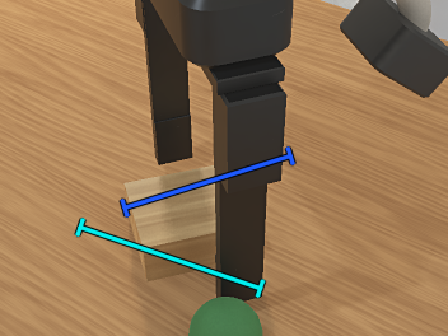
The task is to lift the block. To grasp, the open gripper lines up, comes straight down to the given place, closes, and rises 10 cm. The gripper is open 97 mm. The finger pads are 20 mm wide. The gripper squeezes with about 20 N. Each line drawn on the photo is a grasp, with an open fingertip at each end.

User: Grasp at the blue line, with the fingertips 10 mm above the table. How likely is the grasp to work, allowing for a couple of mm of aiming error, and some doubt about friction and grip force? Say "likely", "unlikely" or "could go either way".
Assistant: unlikely
